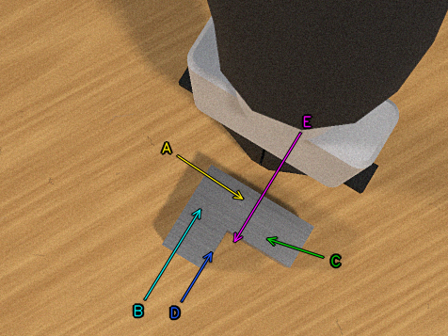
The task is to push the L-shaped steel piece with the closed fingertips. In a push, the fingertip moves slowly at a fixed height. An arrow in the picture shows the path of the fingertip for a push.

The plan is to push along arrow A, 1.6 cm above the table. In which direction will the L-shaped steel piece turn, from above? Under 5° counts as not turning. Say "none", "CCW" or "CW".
CW
